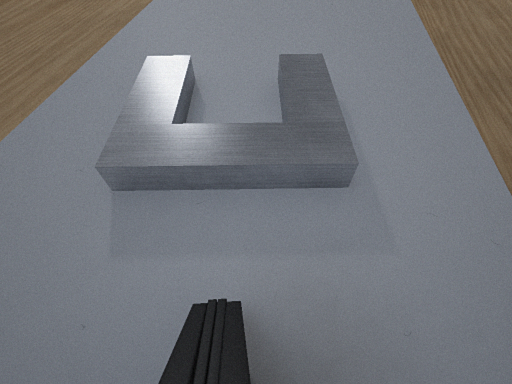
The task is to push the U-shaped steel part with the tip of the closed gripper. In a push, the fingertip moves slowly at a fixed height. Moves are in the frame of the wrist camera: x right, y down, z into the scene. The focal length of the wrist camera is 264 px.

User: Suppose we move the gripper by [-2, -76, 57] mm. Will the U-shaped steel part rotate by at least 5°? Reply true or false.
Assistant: false

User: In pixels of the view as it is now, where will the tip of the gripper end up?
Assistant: [230, 111]

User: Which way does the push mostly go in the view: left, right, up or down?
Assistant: up

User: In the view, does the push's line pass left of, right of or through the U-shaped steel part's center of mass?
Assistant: Through it

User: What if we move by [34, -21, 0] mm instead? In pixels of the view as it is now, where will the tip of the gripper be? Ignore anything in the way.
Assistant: [341, 244]
